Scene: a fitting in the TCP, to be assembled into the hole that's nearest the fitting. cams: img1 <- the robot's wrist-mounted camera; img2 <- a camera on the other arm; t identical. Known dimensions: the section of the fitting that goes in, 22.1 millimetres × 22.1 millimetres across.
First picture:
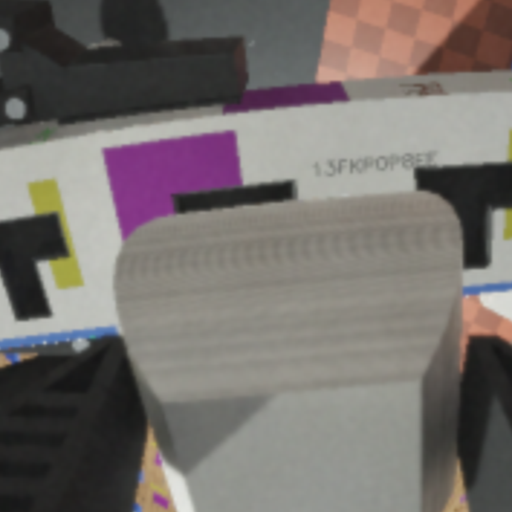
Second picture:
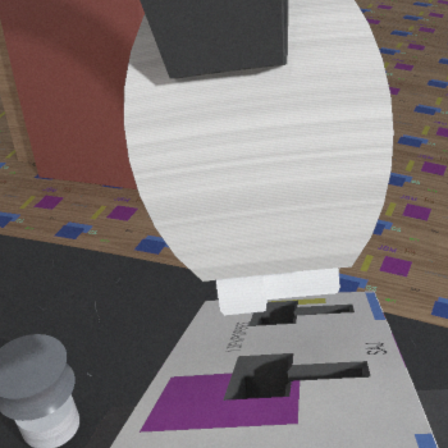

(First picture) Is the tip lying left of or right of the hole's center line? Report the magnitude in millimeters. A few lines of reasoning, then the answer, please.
Tip at (301, 251), hole at (241, 241)
Gap along the axis ≈ 12.4 mm
Pushed straight in, it lands at (297, 223)
Its miss has a component of 56.9 px right
Scale that way ≈ 4.82 px/mm
Offset = 56.9 / 4.82 = 11.8 mm
Answer: right, 11.8 mm
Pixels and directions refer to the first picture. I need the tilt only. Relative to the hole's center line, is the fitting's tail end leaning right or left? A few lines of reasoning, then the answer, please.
Tip at (301, 251)
50 mm back along its center line: (301, 422)
If it were straight, that would be at (328, 427)
The difference has a component of 26.3 px left
At about 7.51 px/mm, that's 26.3 / 7.51 = 3.5 mm
Its tail end leans asin(3.5 / 50) = 4° that way, so its tip points right
Answer: left
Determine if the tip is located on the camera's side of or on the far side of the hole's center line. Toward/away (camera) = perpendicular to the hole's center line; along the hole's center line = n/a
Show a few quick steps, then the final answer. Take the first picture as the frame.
The first picture: tip at (301, 251), hole at (241, 241)
The second picture: tip at (282, 294), hole at (299, 372)
Let g be the gap along the axis, d the offset away from the first picture's camera, and s the offset to the right in the first picture
s ≈ 11.8 mm
In the first picture it looks 1.8 mm out along the axis: 0.46 g + 0.89 d - 0.08 s = 1.8
In the second picture it looks 15.5 mm out along the axis: 0.95 g - 0.03 d + 0.31 s = 15.5
Solving: g = 12.4 mm, d = -3.3 mm
Answer: camera's side
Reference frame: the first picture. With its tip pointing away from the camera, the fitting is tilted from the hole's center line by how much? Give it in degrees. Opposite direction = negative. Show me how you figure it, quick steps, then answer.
Tip at (301, 251)
50 mm back along its center line: (301, 422)
If it were straight, that would be at (328, 427)
The difference has a component of 7.1 px towards the camera
At about 5.56 px/mm, that's 7.1 / 5.56 = 1.3 mm
Its tail end leans asin(1.3 / 50) = 1° that way, so its tip points away from the camera
Answer: 1
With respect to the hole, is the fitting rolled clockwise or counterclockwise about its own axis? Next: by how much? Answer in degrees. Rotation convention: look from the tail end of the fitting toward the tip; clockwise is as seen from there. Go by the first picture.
counterclockwise, 1°
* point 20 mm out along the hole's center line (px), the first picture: (241, 291)
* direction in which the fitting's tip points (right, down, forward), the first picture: [0.00, -0.56, 0.83]
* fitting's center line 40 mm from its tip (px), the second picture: (260, 88)
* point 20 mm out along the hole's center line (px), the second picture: (292, 264)
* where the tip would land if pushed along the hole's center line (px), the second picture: (286, 354)
